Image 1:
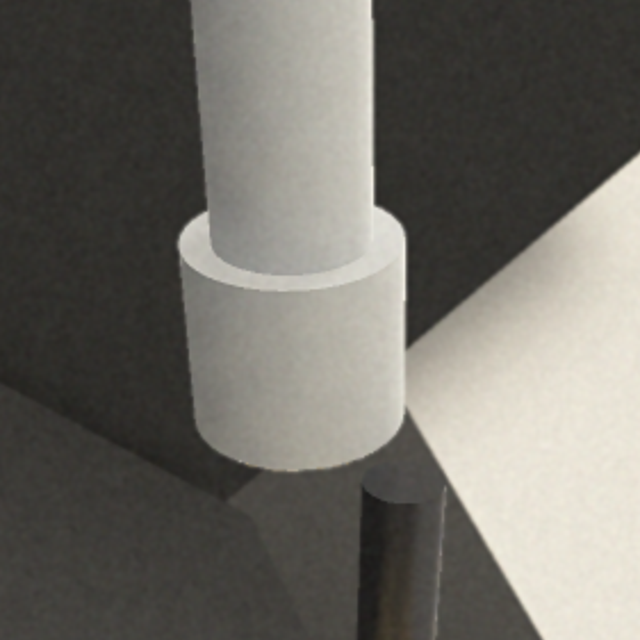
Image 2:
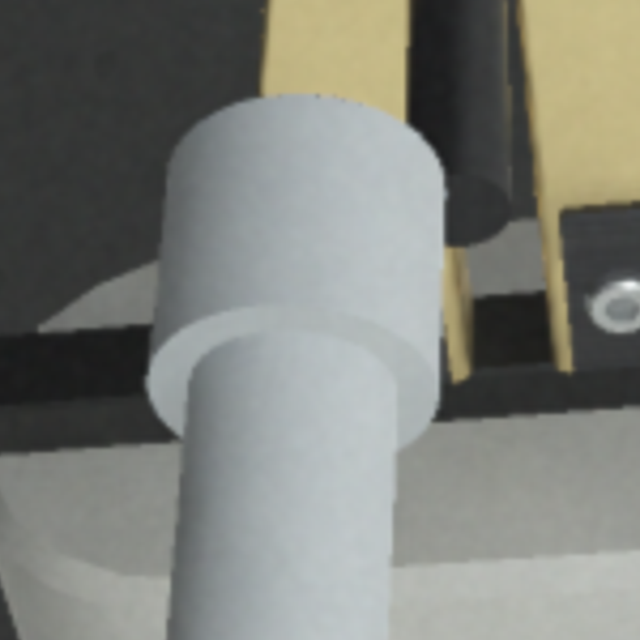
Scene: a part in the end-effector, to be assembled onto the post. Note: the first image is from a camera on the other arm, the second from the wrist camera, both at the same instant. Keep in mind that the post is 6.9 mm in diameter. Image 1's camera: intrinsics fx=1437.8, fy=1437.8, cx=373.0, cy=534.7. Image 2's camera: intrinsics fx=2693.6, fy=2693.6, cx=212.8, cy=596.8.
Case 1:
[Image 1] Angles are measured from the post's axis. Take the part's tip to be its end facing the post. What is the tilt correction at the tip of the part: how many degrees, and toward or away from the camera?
4° toward the camera
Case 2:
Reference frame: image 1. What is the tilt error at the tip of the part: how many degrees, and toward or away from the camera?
4° away from the camera
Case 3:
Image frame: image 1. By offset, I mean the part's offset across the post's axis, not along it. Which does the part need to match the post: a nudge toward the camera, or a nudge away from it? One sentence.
It needs a nudge toward the camera.
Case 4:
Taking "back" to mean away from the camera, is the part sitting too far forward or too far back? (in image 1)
too far back
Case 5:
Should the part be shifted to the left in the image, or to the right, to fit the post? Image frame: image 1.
It should be shifted to the right.
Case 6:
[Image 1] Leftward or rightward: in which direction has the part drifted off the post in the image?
Leftward
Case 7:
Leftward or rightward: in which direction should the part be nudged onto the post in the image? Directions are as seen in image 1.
Rightward
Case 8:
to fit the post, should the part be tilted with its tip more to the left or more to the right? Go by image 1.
left
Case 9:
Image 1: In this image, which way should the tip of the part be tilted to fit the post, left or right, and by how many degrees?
Left, 2 degrees
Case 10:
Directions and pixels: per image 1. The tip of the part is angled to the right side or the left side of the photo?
It is angled to the right side.
